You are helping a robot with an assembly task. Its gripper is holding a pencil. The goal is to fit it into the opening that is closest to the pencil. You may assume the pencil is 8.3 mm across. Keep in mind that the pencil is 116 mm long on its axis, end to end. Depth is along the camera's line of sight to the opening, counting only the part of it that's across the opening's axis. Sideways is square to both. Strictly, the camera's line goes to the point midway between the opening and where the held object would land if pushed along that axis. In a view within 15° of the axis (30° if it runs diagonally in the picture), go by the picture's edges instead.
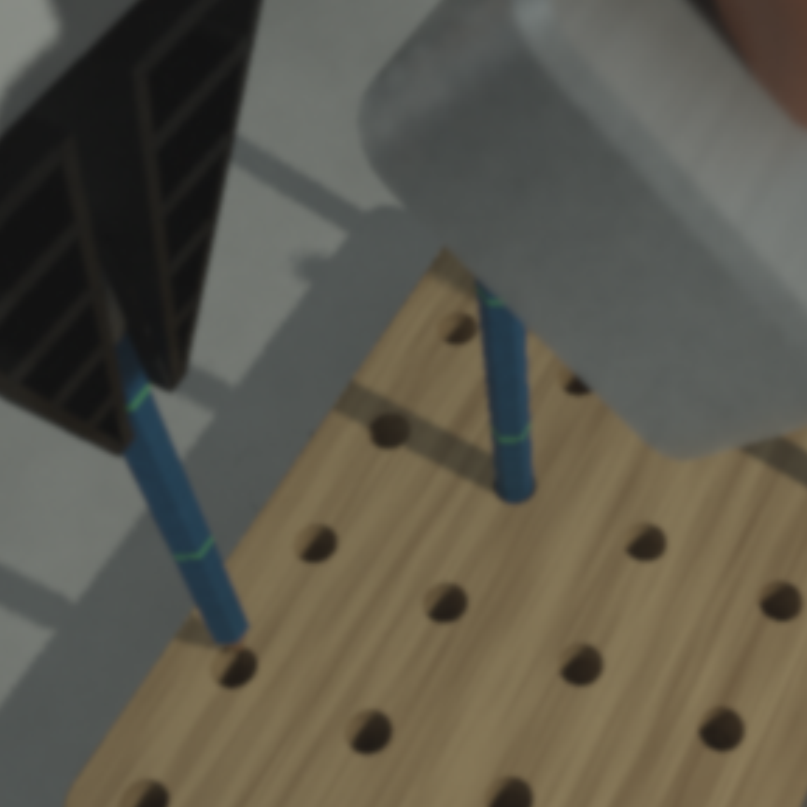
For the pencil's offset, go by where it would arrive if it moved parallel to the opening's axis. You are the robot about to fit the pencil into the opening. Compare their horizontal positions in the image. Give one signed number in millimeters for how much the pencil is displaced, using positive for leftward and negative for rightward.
-2.4 mm
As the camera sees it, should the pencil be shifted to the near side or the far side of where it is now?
the near side
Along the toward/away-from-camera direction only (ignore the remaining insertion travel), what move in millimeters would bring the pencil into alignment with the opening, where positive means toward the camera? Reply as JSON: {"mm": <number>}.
{"mm": 1.3}
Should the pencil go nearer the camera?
Yes
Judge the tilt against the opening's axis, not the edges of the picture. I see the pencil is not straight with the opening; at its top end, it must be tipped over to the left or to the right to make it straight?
It must be tipped to the left.
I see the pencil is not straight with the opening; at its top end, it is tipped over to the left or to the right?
It is tipped to the right.
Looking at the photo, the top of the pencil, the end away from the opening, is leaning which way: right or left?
right
